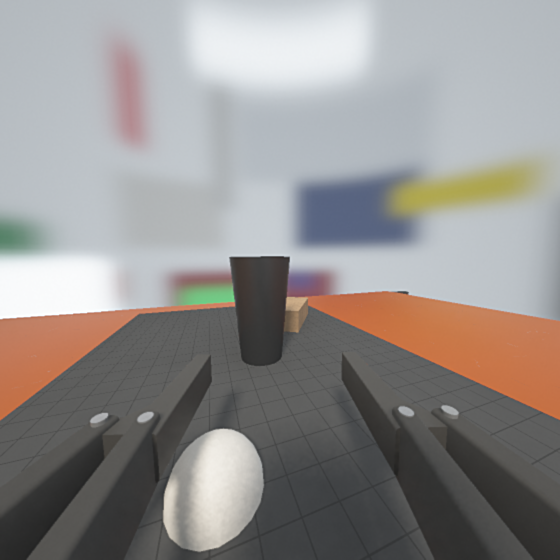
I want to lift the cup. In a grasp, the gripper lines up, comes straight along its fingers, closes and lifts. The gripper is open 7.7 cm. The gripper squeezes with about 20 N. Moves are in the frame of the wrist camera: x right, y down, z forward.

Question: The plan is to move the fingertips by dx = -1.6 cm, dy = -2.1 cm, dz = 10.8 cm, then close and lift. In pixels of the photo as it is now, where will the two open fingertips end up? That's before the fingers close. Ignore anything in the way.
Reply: (229, 308) and (298, 307)

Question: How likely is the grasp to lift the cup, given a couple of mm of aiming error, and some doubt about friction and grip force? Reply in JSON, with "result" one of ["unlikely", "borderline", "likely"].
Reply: {"result": "likely"}
